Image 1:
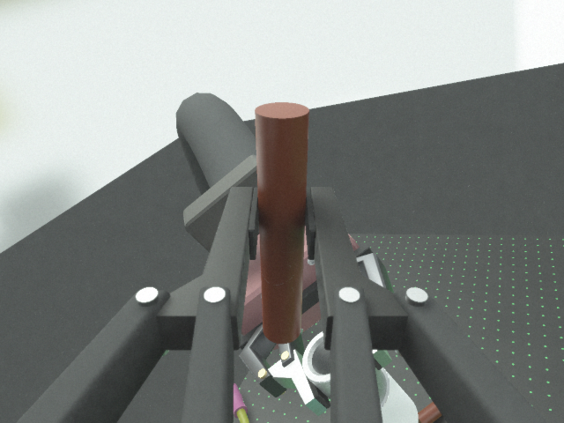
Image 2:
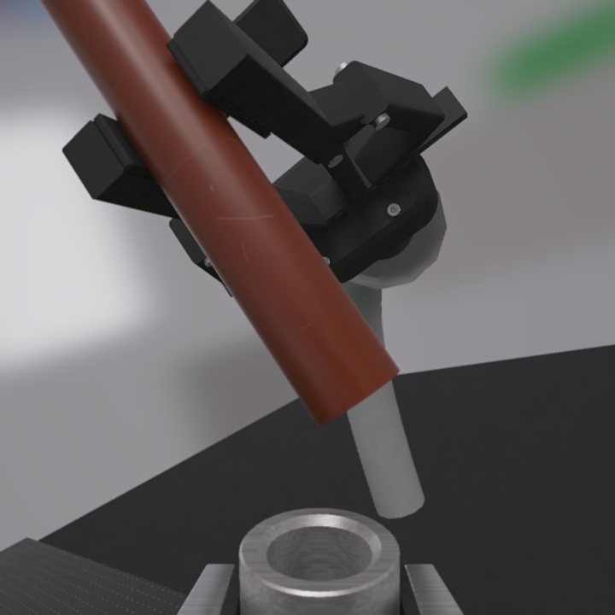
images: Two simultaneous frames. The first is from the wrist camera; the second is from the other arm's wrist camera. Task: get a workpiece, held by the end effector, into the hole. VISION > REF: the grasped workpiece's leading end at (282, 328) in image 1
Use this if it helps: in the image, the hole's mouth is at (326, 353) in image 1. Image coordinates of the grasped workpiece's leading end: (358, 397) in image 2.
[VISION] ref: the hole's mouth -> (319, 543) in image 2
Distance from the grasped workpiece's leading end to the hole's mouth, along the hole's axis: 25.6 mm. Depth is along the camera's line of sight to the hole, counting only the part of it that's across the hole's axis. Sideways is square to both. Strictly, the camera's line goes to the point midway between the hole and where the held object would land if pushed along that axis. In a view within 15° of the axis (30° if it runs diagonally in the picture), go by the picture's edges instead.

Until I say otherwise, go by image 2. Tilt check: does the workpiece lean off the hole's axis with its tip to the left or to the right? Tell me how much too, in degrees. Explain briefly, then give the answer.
Tip at (358, 397)
50 mm back along its center line: (196, 156)
If it were straight, that would be at (357, 84)
The difference has a component of 166.2 px to the left
At about 5.98 px/mm, that's 166.2 / 5.98 = 27.8 mm
Its rear end leans asin(27.8 / 50) = 34° that way, so its tip points to the right
Answer: right, 34°
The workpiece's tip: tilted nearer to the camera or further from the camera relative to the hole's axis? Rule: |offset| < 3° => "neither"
nearer
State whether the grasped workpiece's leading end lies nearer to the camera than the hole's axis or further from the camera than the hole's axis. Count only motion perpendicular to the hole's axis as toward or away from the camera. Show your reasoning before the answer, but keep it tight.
Image 2: tip at (358, 397), hole at (319, 543)
Image 1: tip at (282, 328), hole at (326, 353)
Let g be the gap along the axis, d the offset away from image 2's camera, and s the offset to the right in image 2
s ≈ 6.7 mm
In image 2 it looks 21.7 mm out along the axis: 0.87 g + 0.48 d - 0.02 s = 21.7
In image 1 it looks 20.3 mm out along the axis: 0.71 g - 0.68 d + 0.2 s = 20.3
Solving: g = 25.7 mm, d = -1.1 mm
Answer: nearer
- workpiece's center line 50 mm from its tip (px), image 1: (282, 231)
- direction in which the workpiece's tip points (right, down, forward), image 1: [0.00, 0.85, 0.52]
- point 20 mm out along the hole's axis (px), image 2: (318, 428)
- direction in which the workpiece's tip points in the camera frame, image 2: [0.56, 0.82, -0.11]
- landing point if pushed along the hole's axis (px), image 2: (359, 548)
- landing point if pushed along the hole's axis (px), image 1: (314, 360)
